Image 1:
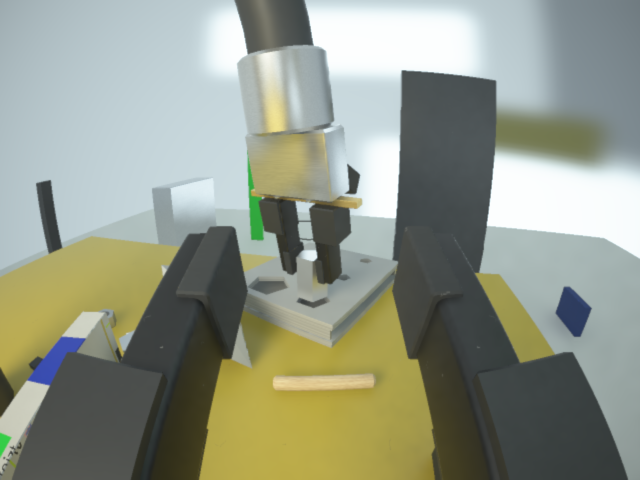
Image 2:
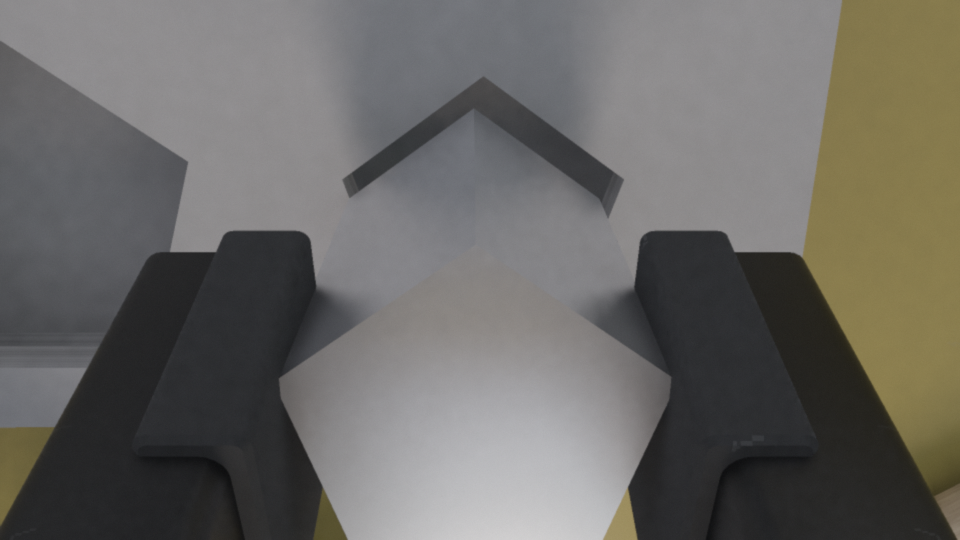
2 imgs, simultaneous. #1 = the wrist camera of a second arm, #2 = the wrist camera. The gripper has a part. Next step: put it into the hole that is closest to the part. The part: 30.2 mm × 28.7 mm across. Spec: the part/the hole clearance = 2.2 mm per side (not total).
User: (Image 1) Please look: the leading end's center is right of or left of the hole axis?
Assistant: Left

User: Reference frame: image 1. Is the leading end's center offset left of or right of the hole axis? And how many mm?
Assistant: 1.0 mm left

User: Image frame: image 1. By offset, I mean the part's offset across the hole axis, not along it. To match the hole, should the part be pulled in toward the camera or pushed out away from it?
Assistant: Pulled in

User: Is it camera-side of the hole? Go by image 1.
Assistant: No.

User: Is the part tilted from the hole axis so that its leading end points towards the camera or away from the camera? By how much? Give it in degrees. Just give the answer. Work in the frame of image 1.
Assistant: 0.2° away

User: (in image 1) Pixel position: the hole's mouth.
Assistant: (313, 299)

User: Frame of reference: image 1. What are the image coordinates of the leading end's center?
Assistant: (312, 294)

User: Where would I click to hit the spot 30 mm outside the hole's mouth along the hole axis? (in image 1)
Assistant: (313, 272)

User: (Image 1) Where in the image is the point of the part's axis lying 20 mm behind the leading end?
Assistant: (312, 277)

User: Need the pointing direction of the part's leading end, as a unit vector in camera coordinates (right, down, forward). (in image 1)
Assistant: [-0.01, 0.95, 0.31]

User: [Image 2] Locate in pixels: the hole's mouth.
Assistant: (483, 222)

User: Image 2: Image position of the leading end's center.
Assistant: (473, 237)

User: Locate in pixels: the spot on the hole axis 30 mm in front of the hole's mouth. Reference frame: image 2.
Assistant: (486, 326)

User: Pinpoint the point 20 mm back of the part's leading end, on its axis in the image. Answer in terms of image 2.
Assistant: (474, 306)

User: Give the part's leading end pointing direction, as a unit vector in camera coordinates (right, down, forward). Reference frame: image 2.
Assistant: [0.00, -0.39, 0.92]

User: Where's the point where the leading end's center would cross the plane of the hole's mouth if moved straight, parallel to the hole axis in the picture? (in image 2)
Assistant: (473, 222)

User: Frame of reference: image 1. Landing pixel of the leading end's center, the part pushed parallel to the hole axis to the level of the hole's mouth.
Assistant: (312, 298)

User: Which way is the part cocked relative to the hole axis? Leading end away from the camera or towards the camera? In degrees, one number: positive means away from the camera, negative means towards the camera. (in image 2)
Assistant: -0.1

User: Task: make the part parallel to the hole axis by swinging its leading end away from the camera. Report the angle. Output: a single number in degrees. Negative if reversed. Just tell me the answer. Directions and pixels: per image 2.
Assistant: 0.1

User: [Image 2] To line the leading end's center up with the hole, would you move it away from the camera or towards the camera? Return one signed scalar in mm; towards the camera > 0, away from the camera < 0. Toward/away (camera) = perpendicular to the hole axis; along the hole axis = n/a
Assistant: 0.0
